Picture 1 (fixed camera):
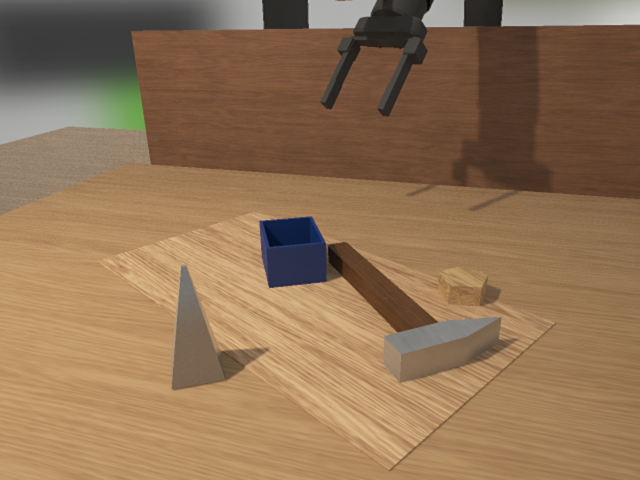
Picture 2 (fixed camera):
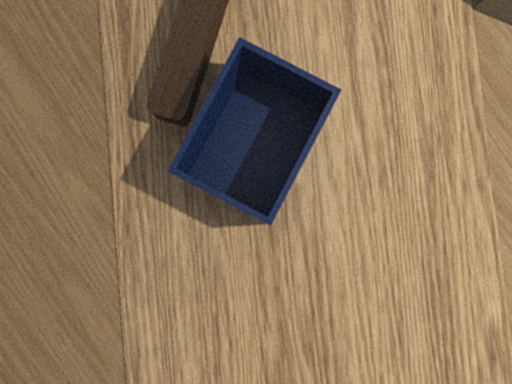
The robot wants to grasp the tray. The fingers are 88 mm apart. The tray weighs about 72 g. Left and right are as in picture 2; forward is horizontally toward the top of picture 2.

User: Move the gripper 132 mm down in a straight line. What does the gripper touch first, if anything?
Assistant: Nothing
